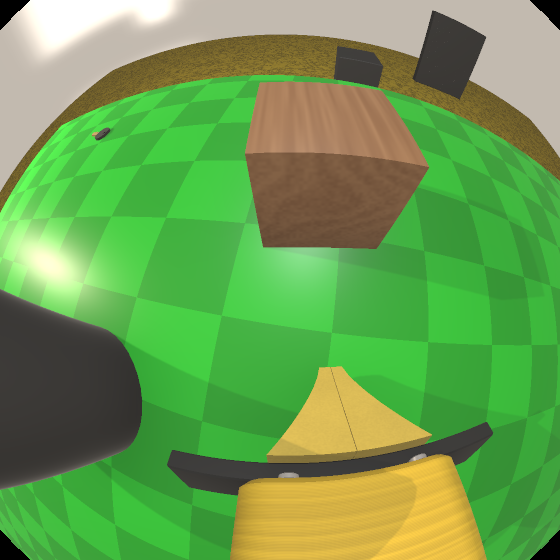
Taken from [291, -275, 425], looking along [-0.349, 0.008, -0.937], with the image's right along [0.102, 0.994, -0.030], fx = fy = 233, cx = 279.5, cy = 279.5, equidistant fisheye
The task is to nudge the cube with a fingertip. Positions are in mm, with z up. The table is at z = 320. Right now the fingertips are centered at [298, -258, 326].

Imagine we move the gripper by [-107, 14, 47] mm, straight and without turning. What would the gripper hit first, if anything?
The cube

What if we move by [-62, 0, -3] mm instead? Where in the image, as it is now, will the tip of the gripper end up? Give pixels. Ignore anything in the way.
[308, 244]

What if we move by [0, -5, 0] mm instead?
[316, 374]
